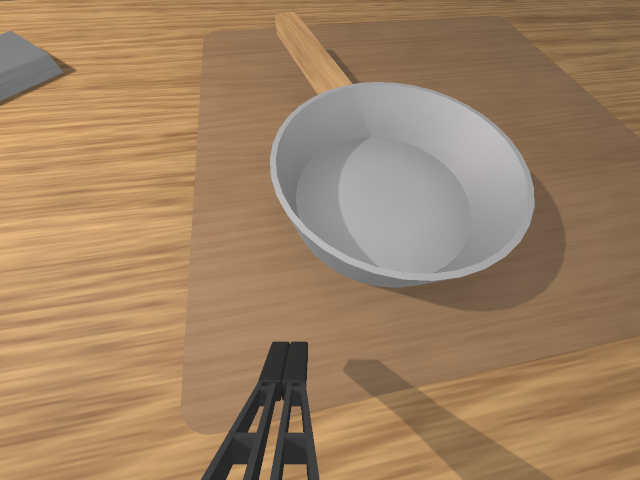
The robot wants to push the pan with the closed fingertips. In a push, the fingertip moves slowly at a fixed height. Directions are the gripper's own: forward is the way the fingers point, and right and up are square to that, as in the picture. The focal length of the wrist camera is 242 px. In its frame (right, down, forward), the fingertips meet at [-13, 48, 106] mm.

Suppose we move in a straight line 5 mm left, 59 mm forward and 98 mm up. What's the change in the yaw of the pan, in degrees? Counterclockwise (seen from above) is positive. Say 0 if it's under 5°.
-28
